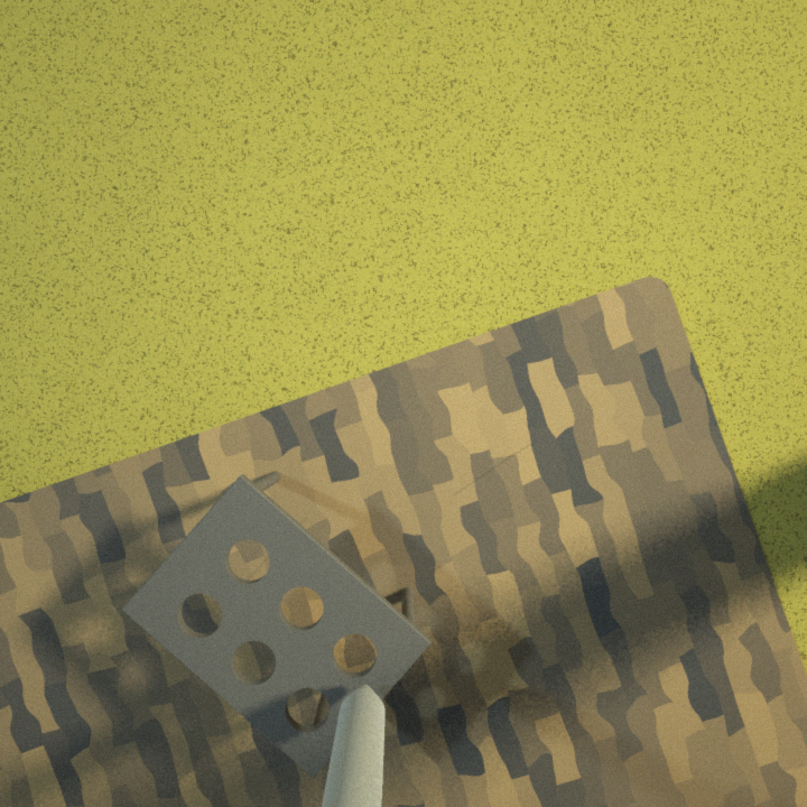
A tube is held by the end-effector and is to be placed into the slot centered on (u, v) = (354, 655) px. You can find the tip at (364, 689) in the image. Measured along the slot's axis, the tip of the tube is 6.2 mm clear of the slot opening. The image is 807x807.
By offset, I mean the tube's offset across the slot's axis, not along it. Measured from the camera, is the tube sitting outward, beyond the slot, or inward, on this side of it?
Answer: Outward
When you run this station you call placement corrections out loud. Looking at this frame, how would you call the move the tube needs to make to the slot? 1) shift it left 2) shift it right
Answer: 1
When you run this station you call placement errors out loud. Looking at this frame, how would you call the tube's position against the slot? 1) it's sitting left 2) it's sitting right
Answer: 2
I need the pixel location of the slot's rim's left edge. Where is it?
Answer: (332, 652)
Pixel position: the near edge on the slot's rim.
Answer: (357, 633)
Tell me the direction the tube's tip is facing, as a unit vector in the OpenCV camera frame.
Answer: [-0.02, 0.01, 1.00]
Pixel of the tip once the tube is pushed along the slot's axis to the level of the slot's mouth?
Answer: (366, 679)
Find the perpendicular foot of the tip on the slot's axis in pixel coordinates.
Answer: (353, 664)
